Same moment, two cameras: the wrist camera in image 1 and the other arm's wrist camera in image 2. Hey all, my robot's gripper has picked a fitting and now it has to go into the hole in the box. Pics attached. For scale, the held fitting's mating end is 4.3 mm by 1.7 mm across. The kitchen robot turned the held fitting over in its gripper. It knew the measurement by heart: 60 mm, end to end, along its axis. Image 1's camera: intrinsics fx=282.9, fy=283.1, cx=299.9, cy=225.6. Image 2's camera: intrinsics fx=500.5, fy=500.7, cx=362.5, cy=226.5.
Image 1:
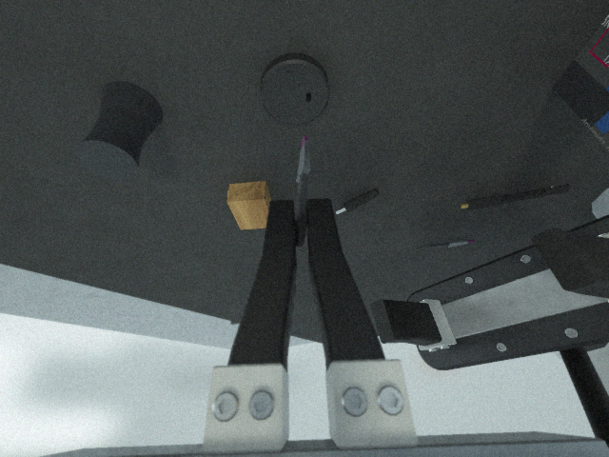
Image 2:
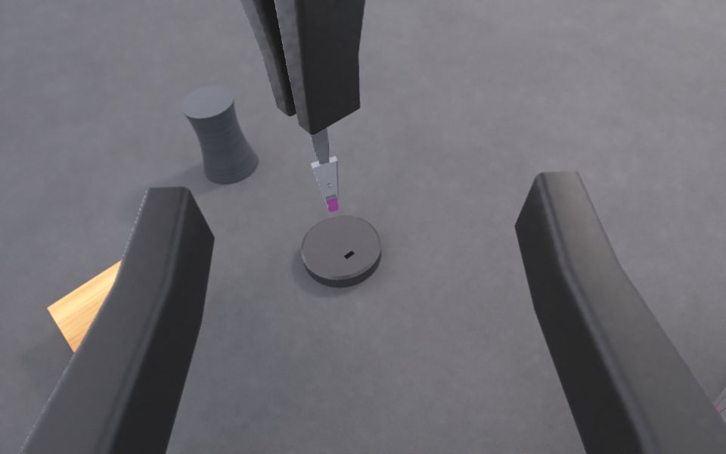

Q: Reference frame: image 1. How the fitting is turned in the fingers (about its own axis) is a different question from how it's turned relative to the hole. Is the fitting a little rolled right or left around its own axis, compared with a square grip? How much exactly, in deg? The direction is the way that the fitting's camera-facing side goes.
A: Hard to tell from this view: probably between 0° and 29° right. I'd look again from closer, or from another side.
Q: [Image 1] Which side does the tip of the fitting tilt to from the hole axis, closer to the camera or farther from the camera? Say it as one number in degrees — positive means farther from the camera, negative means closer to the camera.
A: 2
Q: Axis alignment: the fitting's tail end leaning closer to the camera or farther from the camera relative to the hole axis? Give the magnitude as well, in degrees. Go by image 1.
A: Closer, 2°
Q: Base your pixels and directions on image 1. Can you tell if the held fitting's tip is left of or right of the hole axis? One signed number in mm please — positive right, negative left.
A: -3
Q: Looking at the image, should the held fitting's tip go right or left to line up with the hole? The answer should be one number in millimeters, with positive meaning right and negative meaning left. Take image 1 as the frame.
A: 3
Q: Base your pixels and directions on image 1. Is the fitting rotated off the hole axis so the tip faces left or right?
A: Right
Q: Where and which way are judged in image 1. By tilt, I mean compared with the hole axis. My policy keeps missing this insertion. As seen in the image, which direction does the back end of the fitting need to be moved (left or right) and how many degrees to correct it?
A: Right, 4 degrees
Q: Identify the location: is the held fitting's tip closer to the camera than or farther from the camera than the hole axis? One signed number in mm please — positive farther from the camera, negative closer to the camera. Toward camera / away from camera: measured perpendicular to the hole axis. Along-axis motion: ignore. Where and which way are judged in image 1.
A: 2
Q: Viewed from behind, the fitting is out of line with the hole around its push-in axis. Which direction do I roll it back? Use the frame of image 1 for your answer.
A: Counterclockwise
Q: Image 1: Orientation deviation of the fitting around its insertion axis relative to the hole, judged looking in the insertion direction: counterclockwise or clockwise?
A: clockwise
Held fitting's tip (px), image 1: (304, 137)
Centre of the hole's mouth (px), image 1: (308, 97)
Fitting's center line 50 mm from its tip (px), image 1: (301, 221)
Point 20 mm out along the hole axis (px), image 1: (310, 121)
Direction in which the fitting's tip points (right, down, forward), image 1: [0.04, -0.83, 0.56]
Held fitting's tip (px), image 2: (333, 210)
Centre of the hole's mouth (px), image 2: (349, 254)
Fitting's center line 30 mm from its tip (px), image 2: (322, 152)
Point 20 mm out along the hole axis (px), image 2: (344, 226)
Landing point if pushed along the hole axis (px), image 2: (341, 252)
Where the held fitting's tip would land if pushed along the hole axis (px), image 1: (302, 100)
